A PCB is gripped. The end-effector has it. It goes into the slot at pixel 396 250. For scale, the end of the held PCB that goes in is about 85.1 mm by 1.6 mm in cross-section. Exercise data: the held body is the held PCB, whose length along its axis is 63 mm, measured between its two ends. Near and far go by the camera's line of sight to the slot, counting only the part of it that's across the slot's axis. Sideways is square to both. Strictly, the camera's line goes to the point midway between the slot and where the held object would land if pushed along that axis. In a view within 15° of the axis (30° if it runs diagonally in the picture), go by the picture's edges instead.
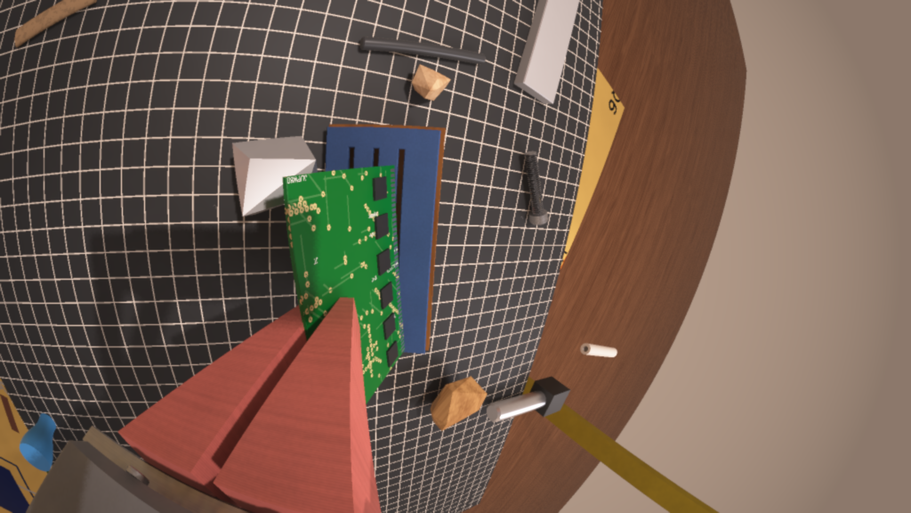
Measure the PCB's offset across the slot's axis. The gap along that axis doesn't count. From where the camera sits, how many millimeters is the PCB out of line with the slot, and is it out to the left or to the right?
3.6 mm, to the right
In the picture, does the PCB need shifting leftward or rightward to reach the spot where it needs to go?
It needs shifting leftward.
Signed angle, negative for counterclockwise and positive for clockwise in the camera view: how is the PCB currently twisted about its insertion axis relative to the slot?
-5°
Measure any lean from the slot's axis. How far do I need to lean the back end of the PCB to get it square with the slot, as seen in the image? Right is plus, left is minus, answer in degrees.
12°
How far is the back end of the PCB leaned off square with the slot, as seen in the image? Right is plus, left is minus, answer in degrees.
-12°
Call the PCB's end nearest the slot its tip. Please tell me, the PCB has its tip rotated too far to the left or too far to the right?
Too far to the right.
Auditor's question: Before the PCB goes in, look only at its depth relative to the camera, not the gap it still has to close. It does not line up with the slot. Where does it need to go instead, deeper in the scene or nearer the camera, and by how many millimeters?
Nearer the camera, 5.0 mm
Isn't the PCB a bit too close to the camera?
No
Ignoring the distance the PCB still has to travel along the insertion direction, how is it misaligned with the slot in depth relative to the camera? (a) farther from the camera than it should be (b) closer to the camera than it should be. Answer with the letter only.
a
